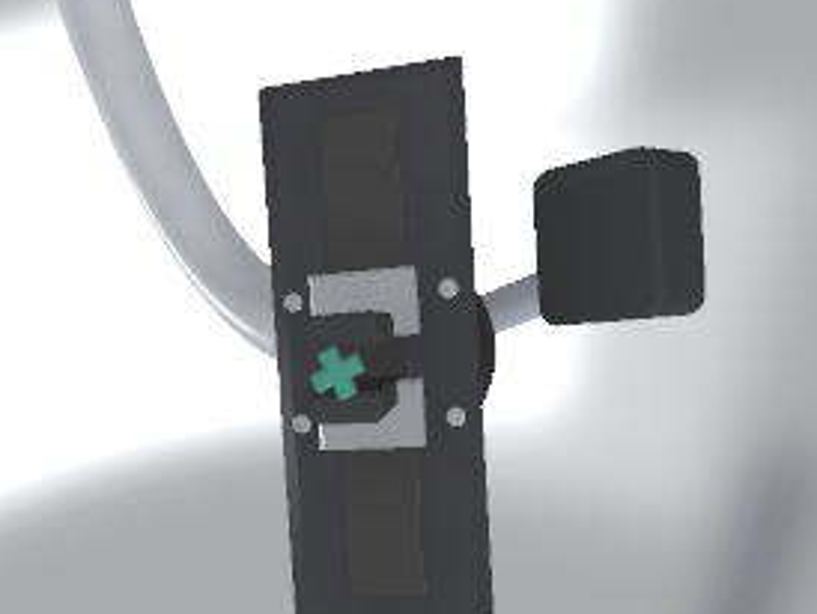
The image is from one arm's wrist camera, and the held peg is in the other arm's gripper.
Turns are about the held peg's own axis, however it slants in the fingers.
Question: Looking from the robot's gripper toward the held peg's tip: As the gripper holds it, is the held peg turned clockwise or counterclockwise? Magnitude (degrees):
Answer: 23° clockwise
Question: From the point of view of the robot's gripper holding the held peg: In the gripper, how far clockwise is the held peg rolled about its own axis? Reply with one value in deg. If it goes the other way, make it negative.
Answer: 23
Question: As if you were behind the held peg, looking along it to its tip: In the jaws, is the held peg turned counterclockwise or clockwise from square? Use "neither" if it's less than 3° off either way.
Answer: Clockwise
